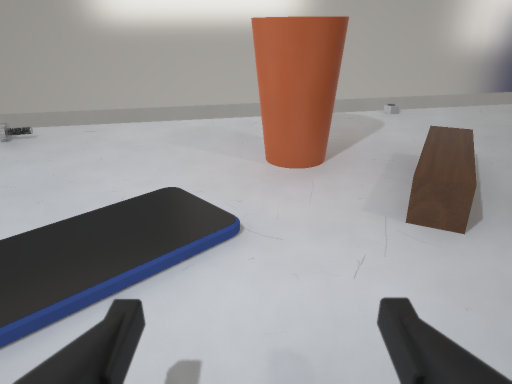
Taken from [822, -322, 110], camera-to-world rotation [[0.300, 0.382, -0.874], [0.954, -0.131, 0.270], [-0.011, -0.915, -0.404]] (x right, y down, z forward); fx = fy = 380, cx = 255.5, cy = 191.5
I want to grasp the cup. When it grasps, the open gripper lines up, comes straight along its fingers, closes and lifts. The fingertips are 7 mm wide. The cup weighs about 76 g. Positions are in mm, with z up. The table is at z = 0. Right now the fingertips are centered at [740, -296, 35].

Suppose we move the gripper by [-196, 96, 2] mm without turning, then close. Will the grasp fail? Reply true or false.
true

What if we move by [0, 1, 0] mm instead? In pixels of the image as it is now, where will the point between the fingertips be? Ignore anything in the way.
[263, 310]

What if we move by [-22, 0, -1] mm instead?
[240, 269]

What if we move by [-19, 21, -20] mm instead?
[300, 308]

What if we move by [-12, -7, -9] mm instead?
[228, 314]

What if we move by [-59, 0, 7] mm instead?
[216, 204]

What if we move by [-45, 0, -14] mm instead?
[226, 266]
